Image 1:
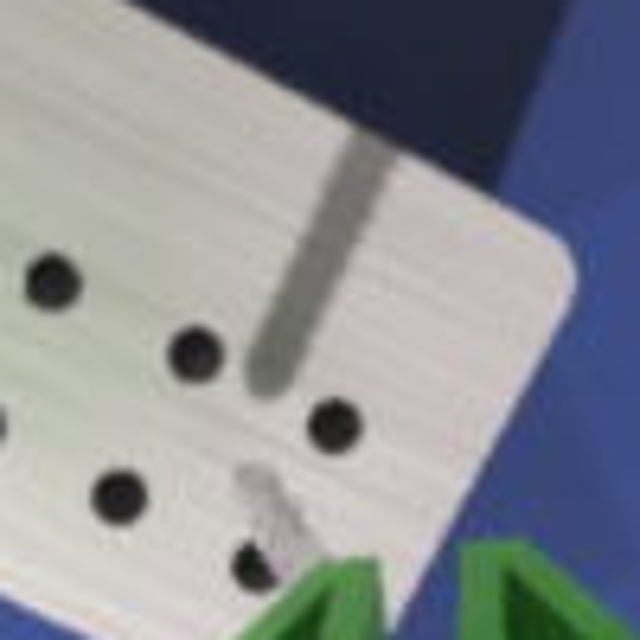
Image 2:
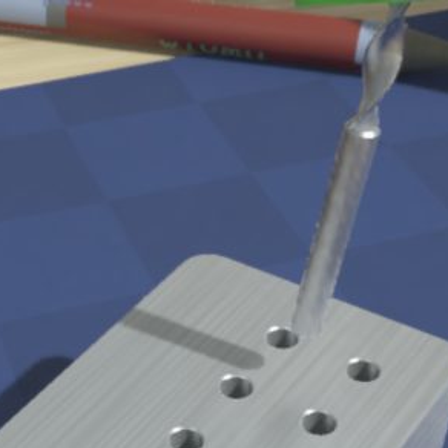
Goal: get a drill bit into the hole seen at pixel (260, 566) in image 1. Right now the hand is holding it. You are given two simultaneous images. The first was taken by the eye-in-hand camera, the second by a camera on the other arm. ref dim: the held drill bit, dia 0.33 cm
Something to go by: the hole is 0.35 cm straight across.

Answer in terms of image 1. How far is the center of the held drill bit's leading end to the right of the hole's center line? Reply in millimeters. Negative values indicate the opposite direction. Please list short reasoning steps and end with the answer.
Leading end at (254, 483), hole at (260, 566)
Gap along the axis ≈ 6.3 mm
Pushed straight in, it lands at (236, 460)
Its miss has a component of 22.7 px to the left
Scale that way ≈ 16.01 px/mm
Offset = 22.7 / 16.01 = 1.4 mm
Answer: -1.4

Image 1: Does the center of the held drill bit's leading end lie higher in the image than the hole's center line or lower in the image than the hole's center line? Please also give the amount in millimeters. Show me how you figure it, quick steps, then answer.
Leading end at (254, 483), hole at (260, 566)
Gap along the axis ≈ 6.3 mm
Pushed straight in, it lands at (236, 460)
Its miss has a component of 106.7 px toward the top of the picture
Scale that way ≈ 15.74 px/mm
Offset = 106.7 / 15.74 = 6.8 mm
Answer: Higher, 6.8 mm

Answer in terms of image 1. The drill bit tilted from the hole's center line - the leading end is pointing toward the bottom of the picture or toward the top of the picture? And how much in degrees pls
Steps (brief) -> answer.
Leading end at (254, 483)
10 mm back along its center line: (290, 543)
If it were straight, that would be at (284, 522)
The difference has a component of 20.9 px toward the bottom of the picture
At about 16.98 px/mm, that's 20.9 / 16.98 = 1.2 mm
Its back end leans asin(1.2 / 10) = 7° that way, so its leading end points toward the top of the picture
Answer: Up, 7 degrees

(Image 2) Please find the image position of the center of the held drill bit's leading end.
(304, 329)

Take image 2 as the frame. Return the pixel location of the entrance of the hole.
(362, 370)

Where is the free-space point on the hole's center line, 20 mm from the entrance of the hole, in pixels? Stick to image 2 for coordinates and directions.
(391, 212)

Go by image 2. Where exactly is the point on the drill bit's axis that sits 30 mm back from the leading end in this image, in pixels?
(383, 55)

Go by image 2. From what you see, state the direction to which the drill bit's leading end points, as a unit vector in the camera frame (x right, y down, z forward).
[-0.08, 0.71, 0.70]

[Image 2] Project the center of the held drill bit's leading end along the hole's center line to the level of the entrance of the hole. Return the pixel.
(299, 375)
